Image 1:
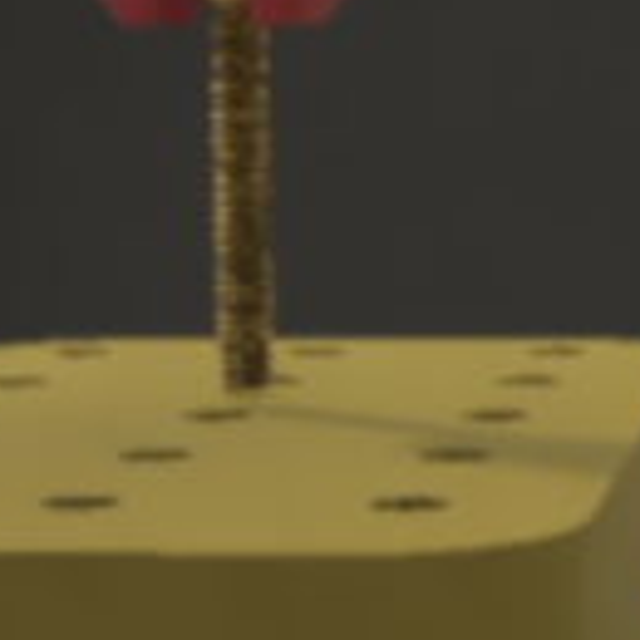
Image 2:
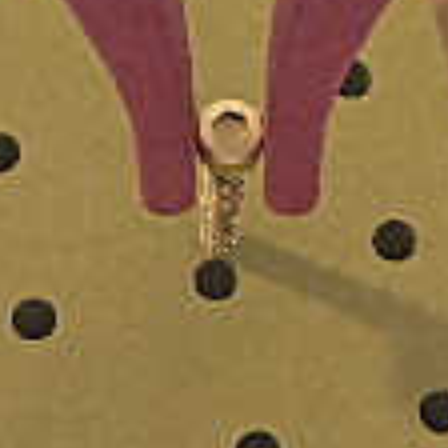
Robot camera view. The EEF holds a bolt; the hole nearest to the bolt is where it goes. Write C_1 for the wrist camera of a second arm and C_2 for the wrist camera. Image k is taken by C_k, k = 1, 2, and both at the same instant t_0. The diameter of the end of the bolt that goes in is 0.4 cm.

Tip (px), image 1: [246, 390]
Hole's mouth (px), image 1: [217, 415]
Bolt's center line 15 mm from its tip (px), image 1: [242, 179]
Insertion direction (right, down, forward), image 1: [0.02, 0.99, 0.11]
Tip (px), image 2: [218, 236]
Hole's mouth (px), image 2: [215, 279]
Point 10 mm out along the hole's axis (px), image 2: [214, 243]
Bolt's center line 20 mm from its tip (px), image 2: [225, 172]
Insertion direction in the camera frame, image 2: [0.00, 0.28, 0.96]
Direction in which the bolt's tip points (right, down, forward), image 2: [-0.05, 0.19, 0.98]
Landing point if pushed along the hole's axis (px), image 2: [218, 240]
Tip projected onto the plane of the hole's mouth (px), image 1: [247, 407]
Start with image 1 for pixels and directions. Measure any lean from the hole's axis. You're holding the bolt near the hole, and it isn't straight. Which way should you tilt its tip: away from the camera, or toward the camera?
toward
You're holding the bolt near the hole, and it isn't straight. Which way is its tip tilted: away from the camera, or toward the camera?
away
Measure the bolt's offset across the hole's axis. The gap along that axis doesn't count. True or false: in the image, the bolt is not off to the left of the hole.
True
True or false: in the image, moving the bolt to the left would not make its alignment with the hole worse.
True
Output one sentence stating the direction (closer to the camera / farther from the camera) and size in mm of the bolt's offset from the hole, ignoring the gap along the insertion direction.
The bolt is 3.9 mm farther from the camera.
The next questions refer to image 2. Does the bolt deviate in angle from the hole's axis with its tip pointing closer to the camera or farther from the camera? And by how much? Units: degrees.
5° farther
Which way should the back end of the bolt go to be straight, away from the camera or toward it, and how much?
Away from the camera, 5 degrees.
